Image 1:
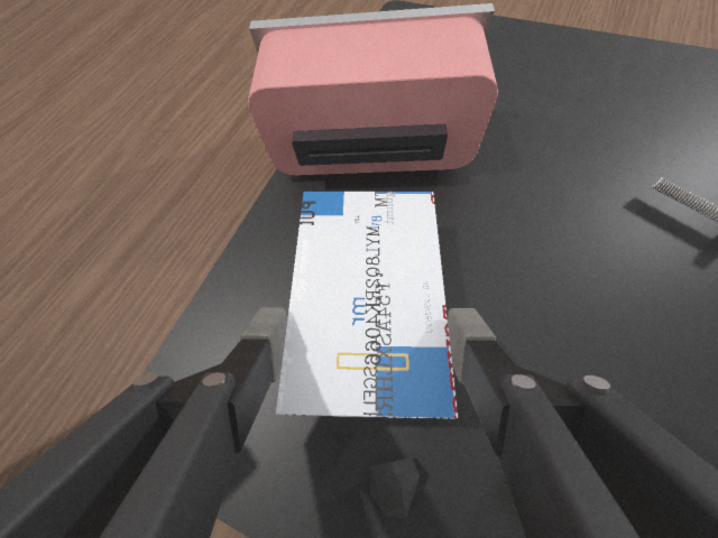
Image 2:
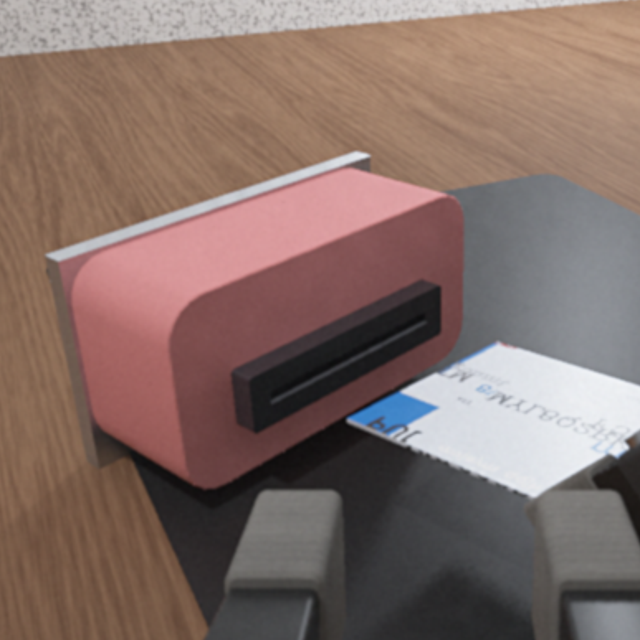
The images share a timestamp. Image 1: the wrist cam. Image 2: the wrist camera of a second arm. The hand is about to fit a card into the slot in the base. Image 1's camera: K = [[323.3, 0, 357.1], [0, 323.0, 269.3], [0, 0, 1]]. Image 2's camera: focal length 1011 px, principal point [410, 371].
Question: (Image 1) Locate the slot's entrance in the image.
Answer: [369, 151]
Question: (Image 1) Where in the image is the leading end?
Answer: [368, 192]
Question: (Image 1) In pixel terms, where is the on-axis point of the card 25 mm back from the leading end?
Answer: [367, 242]
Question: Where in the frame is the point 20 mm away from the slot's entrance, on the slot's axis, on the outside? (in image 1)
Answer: [369, 186]
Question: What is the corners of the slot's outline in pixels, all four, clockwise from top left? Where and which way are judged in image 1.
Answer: [308, 151], [431, 146], [430, 150], [309, 155]
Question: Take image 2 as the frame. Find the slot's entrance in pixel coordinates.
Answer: [354, 354]
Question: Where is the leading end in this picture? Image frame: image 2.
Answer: [427, 378]
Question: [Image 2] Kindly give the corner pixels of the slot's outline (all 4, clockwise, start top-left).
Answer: [271, 392], [426, 313], [426, 321], [272, 401]
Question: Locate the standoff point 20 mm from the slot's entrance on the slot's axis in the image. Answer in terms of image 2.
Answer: [414, 379]
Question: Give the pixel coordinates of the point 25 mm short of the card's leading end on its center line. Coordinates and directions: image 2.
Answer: [512, 409]
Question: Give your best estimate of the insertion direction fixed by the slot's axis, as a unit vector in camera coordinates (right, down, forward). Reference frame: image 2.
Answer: [-0.75, -0.31, 0.58]
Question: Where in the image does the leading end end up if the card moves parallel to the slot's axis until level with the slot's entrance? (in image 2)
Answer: [353, 348]
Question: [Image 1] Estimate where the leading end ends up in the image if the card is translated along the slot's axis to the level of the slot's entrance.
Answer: [368, 147]
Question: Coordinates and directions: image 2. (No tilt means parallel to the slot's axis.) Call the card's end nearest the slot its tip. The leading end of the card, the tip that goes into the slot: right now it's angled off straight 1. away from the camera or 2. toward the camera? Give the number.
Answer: 1
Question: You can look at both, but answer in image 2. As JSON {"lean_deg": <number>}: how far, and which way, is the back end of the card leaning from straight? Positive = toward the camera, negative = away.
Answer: {"lean_deg": 2}
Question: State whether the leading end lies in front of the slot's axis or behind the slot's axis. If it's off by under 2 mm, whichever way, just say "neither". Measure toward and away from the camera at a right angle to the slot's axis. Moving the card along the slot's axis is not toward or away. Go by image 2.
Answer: neither
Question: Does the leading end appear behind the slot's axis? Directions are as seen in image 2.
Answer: no
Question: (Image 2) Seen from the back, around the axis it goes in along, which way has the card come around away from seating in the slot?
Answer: Clockwise
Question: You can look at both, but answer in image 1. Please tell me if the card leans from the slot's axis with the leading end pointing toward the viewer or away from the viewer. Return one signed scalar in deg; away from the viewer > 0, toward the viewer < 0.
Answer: 3
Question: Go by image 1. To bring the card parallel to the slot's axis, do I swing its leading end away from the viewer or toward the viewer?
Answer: toward
